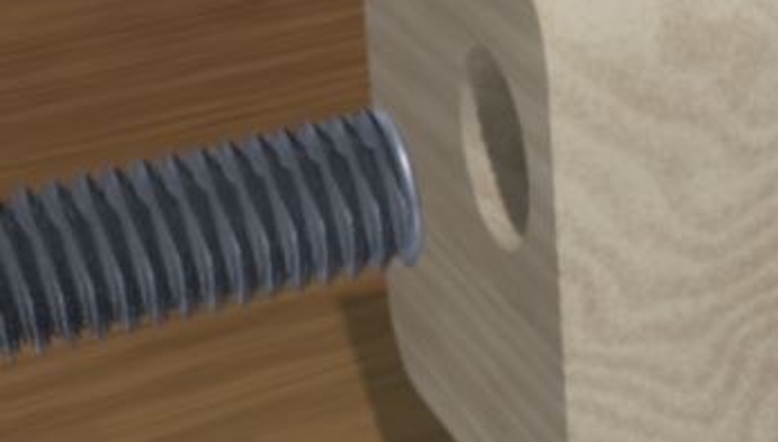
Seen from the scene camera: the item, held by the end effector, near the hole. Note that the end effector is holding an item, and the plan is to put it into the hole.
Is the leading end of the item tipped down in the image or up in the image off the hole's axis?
up
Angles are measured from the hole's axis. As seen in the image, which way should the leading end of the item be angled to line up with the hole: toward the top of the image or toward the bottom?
bottom
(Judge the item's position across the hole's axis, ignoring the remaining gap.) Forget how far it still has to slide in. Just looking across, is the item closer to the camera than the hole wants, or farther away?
farther away
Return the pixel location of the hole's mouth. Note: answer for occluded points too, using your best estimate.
(493, 149)
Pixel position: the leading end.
(398, 183)
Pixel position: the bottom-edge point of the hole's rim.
(509, 238)
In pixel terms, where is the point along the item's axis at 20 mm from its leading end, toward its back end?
(227, 222)
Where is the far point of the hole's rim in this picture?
(468, 153)
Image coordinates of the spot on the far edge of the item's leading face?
(381, 186)
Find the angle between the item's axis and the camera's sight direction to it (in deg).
77
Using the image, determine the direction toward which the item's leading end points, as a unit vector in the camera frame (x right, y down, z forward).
[0.88, -0.23, 0.42]
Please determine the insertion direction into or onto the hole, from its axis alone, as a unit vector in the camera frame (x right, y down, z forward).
[0.88, -0.17, 0.44]
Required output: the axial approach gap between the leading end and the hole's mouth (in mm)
12
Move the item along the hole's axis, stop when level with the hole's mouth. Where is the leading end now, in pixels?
(492, 167)
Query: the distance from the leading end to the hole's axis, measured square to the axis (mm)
3
